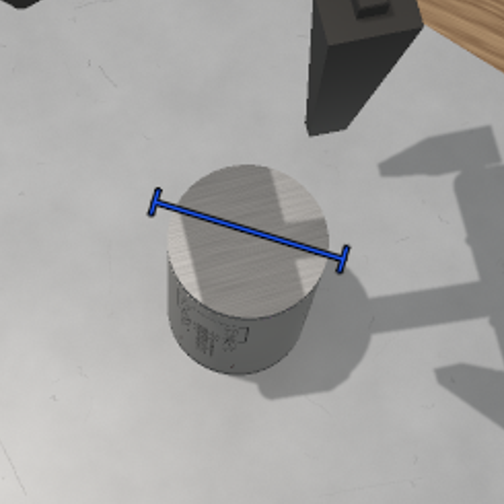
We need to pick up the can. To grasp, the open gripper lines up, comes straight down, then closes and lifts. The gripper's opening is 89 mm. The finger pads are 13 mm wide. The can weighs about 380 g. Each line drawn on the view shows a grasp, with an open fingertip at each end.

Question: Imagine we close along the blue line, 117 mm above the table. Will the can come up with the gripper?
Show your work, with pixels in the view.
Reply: Open fingertips: (154, 201) and (343, 259)
Way in: clear.
Between the pads: nothing. They close 7 mm short of it.
Answer: No.
